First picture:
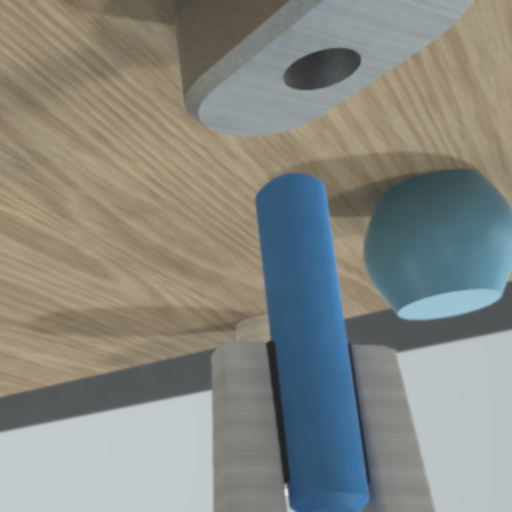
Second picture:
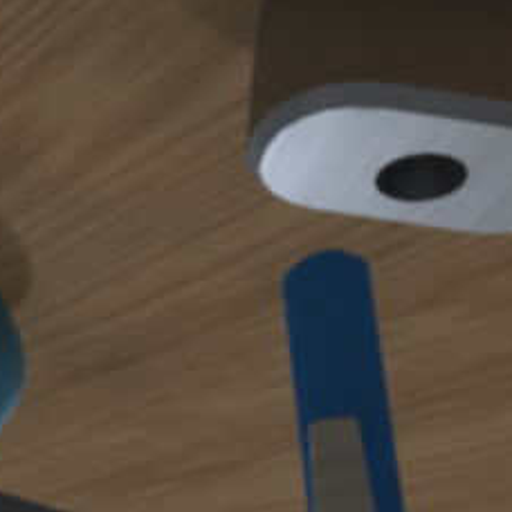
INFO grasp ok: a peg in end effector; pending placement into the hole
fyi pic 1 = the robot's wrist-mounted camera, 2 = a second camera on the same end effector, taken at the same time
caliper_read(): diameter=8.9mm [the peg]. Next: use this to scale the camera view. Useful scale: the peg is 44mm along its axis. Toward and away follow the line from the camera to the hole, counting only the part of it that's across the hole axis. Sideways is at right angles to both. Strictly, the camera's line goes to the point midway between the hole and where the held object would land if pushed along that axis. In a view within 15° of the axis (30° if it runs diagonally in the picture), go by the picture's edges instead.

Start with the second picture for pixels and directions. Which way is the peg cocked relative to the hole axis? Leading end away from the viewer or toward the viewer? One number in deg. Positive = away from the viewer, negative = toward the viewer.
4.8
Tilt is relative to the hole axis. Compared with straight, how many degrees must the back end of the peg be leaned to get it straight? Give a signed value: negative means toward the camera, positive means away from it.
+4.8°
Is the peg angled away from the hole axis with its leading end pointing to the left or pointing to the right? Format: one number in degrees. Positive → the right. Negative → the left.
-9.5
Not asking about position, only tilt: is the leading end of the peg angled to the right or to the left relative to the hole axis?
left
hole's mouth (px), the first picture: (321, 69)
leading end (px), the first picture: (288, 186)
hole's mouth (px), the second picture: (420, 178)
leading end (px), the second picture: (323, 266)
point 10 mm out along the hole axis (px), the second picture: (416, 264)
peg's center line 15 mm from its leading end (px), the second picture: (340, 393)
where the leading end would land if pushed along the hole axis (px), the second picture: (330, 172)
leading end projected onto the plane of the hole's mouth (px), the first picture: (278, 109)
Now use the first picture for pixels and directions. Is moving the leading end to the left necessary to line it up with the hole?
no
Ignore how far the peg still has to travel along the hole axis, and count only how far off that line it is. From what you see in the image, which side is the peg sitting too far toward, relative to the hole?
The left
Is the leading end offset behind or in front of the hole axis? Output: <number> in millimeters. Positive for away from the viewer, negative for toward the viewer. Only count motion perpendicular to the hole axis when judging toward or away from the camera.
7.3
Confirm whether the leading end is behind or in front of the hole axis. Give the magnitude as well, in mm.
behind, 7.3 mm
